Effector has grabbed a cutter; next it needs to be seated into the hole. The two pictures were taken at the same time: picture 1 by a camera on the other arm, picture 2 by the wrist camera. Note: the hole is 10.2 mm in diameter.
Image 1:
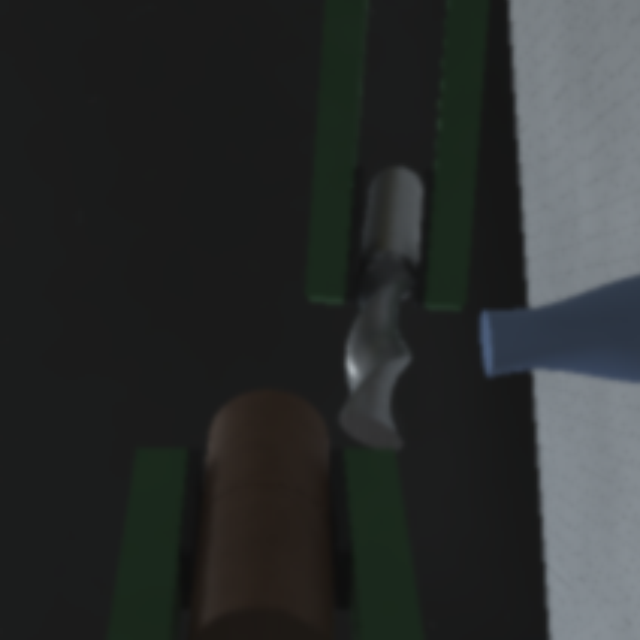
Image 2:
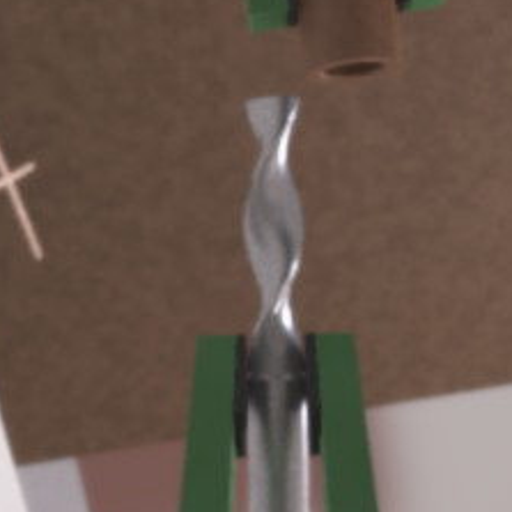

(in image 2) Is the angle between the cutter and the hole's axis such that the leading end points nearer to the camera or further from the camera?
Further
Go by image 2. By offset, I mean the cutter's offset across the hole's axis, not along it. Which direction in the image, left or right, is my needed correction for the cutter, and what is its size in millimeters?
Right, 14 mm
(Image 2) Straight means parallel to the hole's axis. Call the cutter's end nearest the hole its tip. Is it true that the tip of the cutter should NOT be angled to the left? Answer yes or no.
no
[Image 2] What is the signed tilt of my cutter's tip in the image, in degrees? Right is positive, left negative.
5.8°
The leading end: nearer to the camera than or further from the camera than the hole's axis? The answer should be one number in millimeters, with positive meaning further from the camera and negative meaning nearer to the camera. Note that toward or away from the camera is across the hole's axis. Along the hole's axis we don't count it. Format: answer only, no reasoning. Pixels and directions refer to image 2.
-1
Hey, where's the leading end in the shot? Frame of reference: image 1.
[371, 432]
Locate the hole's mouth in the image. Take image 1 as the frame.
[269, 441]
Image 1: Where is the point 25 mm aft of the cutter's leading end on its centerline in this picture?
[380, 342]
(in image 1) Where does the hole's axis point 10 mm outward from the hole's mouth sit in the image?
[270, 403]
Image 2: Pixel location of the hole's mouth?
[353, 71]
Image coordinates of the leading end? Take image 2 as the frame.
[271, 100]
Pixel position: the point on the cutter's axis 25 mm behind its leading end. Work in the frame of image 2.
[274, 248]
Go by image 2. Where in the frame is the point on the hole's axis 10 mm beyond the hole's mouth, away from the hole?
[360, 130]
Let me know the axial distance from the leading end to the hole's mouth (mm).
3
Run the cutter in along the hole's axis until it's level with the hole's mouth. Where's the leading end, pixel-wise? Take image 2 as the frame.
[269, 81]
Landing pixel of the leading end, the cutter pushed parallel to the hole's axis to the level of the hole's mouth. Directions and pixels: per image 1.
[372, 444]
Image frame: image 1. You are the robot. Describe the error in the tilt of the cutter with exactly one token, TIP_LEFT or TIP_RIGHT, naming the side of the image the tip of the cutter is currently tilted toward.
TIP_LEFT
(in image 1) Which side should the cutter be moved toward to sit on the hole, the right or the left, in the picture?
left
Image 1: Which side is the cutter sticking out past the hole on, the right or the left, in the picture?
right
